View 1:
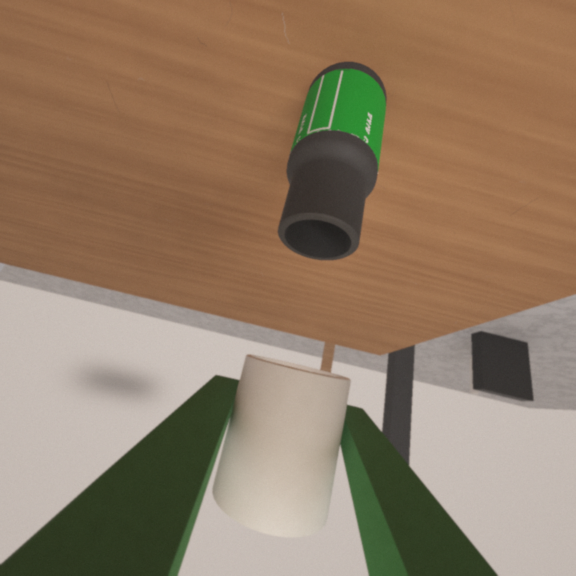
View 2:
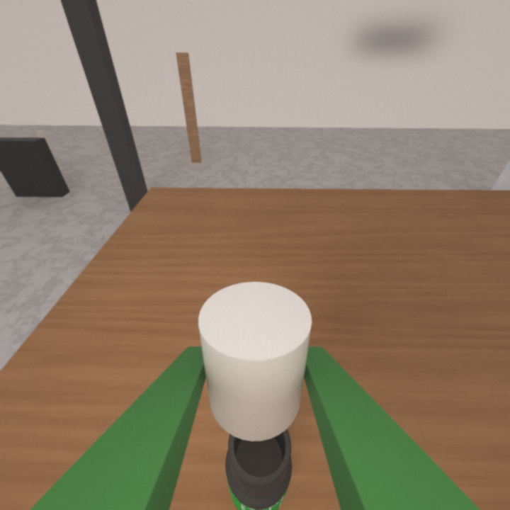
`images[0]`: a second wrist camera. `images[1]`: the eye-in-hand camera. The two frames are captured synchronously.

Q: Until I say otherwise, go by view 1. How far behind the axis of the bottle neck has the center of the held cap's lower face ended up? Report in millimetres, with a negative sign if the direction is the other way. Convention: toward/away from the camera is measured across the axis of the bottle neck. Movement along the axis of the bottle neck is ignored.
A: 3.5
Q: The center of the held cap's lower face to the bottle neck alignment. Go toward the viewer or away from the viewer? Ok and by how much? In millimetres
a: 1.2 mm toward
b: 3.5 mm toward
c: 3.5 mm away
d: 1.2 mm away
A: b
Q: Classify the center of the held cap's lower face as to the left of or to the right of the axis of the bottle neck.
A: Right
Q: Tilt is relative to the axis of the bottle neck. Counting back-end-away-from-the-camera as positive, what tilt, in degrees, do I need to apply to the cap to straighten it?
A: -9 degrees
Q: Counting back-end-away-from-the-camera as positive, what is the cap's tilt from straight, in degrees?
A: 9 degrees
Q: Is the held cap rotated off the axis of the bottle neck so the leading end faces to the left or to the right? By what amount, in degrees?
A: Right, 1°
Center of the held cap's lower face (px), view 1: [297, 366]
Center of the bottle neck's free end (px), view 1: [317, 240]
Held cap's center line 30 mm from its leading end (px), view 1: [271, 492]
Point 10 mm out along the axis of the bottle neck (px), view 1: [311, 270]
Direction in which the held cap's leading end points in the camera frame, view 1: [0.22, -0.95, 0.21]
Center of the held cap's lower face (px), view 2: [255, 391]
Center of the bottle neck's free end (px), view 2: [259, 443]
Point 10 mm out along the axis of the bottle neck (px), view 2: [260, 434]
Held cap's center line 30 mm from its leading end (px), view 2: [255, 316]
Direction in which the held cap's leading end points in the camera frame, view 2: [0.00, 0.88, 0.47]
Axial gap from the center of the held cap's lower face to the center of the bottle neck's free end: 36.5 mm
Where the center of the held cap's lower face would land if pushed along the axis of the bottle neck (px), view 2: [254, 433]
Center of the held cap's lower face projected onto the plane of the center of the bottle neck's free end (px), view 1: [321, 247]
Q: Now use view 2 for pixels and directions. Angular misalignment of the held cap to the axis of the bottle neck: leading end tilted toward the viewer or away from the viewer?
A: Toward
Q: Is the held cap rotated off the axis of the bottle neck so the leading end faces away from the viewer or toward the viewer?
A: Toward
